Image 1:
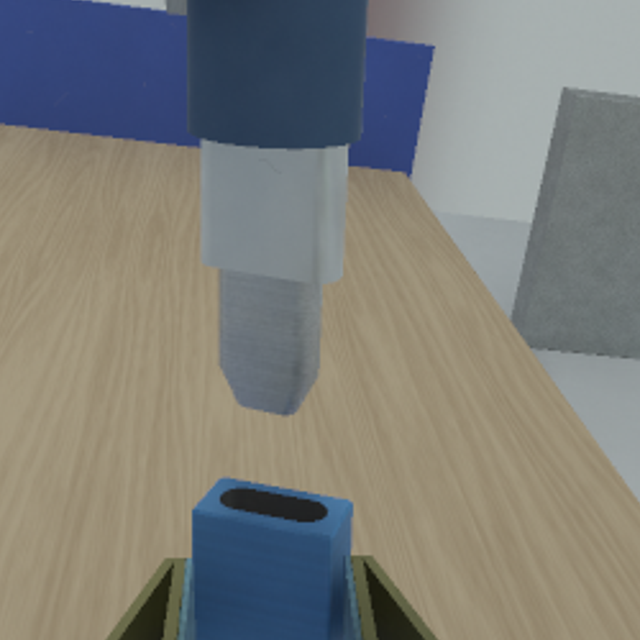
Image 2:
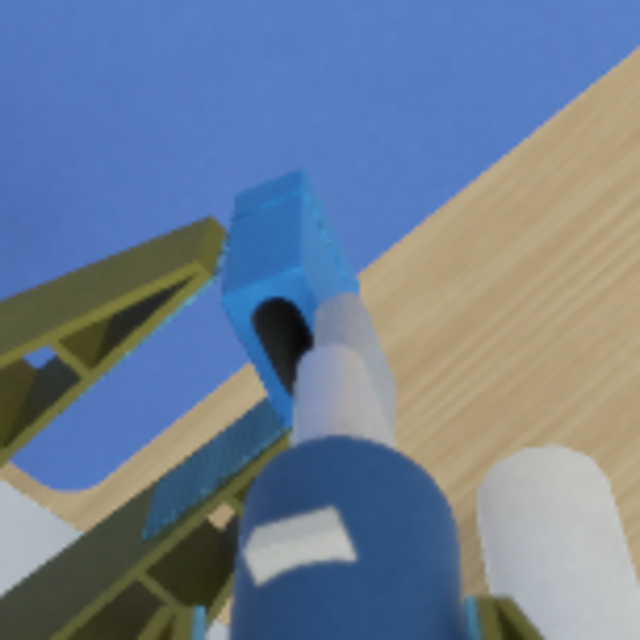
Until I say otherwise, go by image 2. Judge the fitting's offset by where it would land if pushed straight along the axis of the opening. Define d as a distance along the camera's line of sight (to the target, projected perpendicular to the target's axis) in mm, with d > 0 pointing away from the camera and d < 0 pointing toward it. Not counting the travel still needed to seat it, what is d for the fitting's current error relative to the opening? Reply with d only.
-9.2
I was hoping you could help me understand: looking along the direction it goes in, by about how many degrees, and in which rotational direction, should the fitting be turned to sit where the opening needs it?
5° counterclockwise
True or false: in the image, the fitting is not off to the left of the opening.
True
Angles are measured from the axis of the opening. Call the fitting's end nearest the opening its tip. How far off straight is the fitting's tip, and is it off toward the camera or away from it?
2°, toward the camera
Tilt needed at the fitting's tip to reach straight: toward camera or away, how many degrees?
Away, 2°
